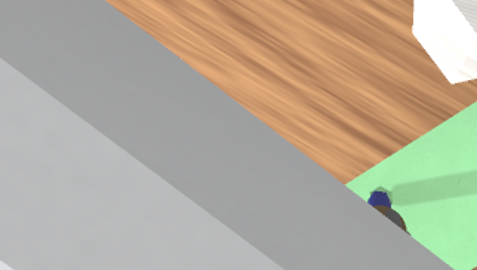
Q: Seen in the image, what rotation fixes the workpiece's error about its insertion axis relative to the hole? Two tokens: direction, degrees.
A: clockwise 19
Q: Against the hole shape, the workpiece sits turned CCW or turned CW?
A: CCW
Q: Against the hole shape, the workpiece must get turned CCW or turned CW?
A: CW
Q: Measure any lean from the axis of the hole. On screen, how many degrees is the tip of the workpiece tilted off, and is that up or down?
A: 3°, up
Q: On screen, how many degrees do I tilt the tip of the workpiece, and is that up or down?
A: 3°, down
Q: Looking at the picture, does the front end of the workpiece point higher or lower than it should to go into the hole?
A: higher
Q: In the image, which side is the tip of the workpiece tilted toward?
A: Left
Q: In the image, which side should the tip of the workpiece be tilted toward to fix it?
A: Right
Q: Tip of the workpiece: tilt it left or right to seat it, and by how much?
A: Right by 5°
